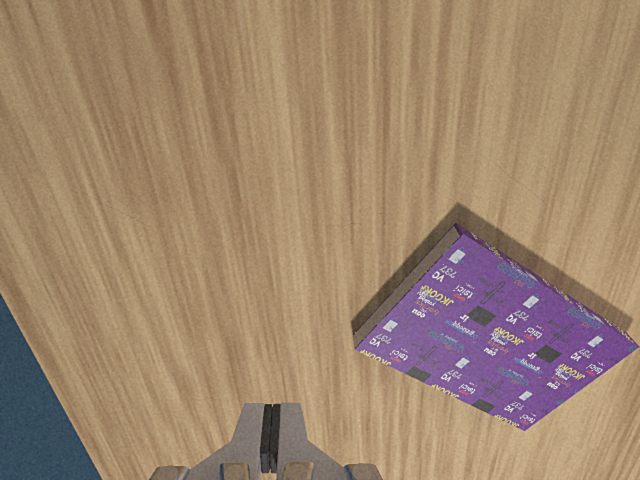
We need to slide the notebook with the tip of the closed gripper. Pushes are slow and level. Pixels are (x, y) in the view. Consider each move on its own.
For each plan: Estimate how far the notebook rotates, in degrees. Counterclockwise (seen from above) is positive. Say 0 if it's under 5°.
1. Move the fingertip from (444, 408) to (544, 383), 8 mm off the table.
27
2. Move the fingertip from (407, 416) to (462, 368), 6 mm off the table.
0
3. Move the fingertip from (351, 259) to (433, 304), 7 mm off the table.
0
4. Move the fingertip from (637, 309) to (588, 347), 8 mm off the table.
-13
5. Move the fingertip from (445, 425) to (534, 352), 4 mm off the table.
31
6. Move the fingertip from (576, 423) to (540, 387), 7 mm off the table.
0
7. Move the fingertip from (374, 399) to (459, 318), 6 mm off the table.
-27
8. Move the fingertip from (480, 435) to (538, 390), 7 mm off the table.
19
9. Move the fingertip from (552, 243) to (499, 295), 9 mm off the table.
12
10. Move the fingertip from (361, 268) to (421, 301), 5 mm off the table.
0
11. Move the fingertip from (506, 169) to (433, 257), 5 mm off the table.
12
